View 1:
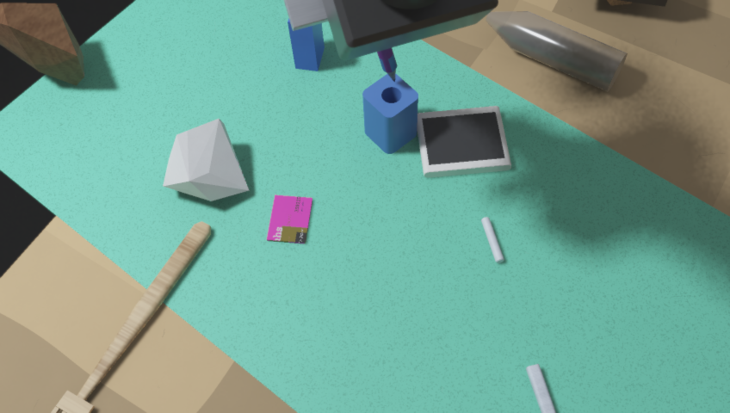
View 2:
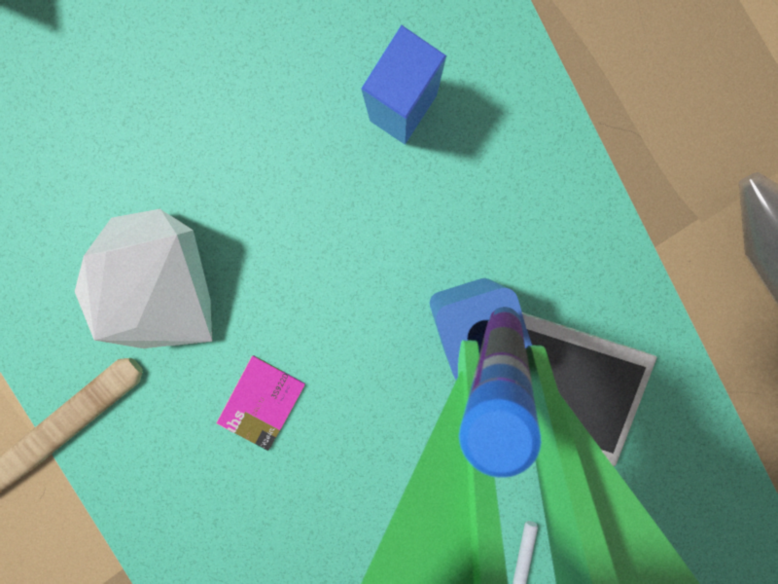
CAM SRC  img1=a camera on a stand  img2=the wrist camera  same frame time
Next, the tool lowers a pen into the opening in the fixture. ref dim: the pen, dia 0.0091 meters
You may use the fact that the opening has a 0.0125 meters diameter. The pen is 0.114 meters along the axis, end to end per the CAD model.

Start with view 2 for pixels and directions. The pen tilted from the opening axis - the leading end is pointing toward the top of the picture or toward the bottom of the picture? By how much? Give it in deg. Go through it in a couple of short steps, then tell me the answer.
Leading end at [504, 315]
50 mm back along its center line: [503, 342]
If it were straight, that would be at [547, 348]
The difference has a component of 4.6 px toward the top of the picture
At about 4.35 px/mm, that's 4.6 / 4.35 = 1.1 mm
Its back end leans asin(1.1 / 50) = 1° that way, so its leading end points toward the bottom of the picture
Final answer: Down, 1 degree
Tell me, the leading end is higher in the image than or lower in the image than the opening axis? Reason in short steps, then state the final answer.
Leading end at [504, 315], opening at [486, 338]
Gap along the axis ≈ 1.7 mm
Pushed straight in, it lands at [503, 314]
Its miss has a component of 23.9 px toward the top of the picture
Scale that way ≈ 3.07 px/mm
Offset = 23.9 / 3.07 = 7.8 mm
Final answer: Higher
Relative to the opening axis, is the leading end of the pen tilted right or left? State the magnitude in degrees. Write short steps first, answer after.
Leading end at [504, 315]
50 mm back along its center line: [503, 342]
If it were straight, that would be at [547, 348]
The difference has a component of 42.9 px left
At about 4.44 px/mm, that's 42.9 / 4.44 = 9.7 mm
Its back end leans asin(9.7 / 50) = 11° that way, so its leading end points right
Final answer: Right, 11 degrees
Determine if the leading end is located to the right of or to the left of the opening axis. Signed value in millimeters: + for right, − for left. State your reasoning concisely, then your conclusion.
Leading end at [504, 315], opening at [486, 338]
Gap along the axis ≈ 1.7 mm
Pushed straight in, it lands at [503, 314]
Its miss has a component of 17.0 px right
Scale that way ≈ 3.12 px/mm
Offset = 17.0 / 3.12 = 5.4 mm
Final answer: 5.4
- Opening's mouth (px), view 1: [391, 95]
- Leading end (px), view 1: [394, 81]
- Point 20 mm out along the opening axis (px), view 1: [391, 74]
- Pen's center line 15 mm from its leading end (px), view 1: [389, 67]
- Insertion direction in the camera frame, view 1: [0.04, 0.48, 0.87]
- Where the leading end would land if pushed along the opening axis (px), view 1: [394, 83]
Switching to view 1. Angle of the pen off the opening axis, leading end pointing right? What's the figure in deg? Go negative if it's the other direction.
11
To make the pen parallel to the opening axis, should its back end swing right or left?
Right
